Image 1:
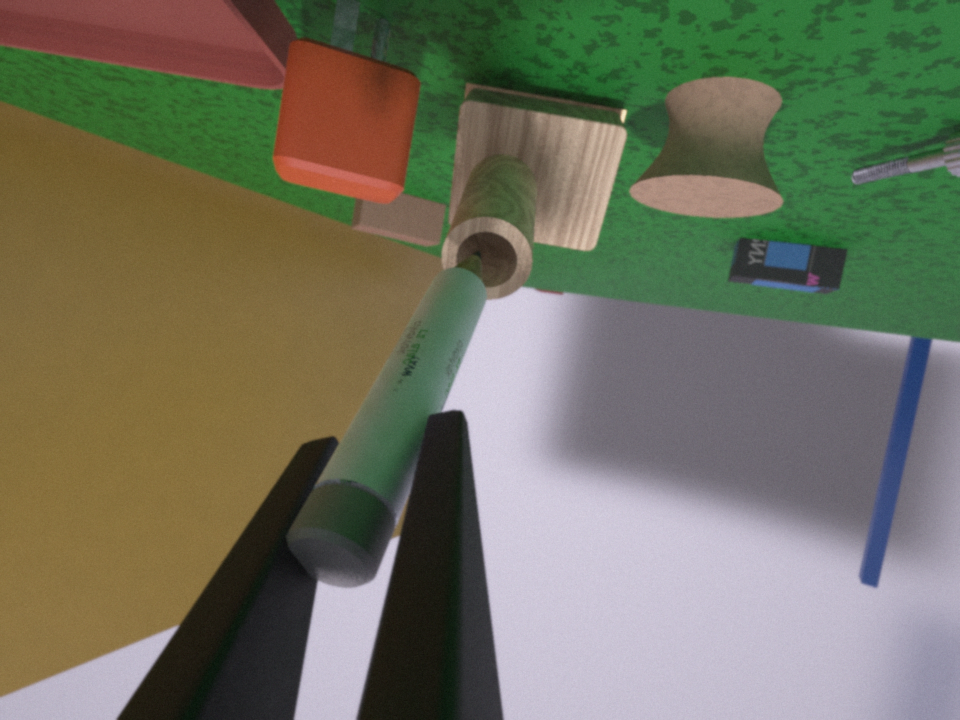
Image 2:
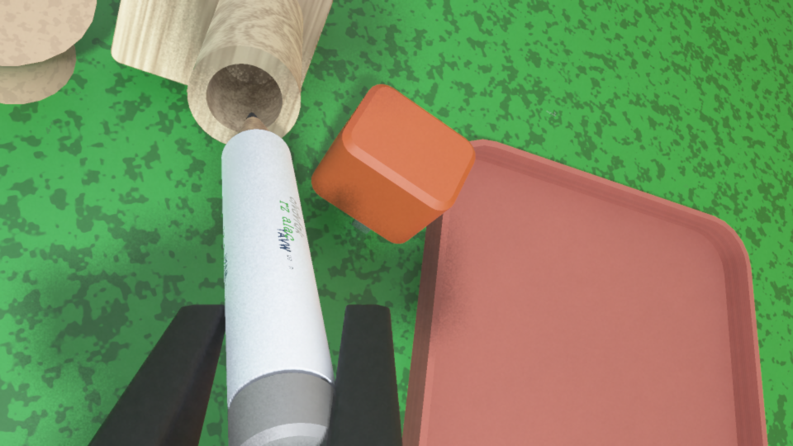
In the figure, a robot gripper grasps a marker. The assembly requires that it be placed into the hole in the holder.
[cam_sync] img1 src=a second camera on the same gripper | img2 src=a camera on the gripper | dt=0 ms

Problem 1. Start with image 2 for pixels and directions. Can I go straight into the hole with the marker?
No. Tilt the marker's rear end 7° to the left, pivoting on its leading end. Move the marker 2.3 mm to the left and 2.9 mm toward the viewer. Then slide it straight in.
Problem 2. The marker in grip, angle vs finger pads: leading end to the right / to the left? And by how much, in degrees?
13° left
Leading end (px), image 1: (478, 252)
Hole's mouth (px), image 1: (486, 260)
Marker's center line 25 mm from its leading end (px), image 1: (455, 299)
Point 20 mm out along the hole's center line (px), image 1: (479, 295)
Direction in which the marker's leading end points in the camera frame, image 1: [0.22, -0.61, 0.76]
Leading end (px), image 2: (251, 115)
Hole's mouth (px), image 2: (244, 99)
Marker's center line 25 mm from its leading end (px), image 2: (257, 167)
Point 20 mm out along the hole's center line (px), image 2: (236, 139)
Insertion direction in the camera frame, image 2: [-0.11, -0.57, 0.81]
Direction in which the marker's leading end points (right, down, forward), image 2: [-0.23, -0.56, 0.79]
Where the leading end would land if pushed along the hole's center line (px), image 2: (252, 112)
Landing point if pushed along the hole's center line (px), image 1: (478, 250)
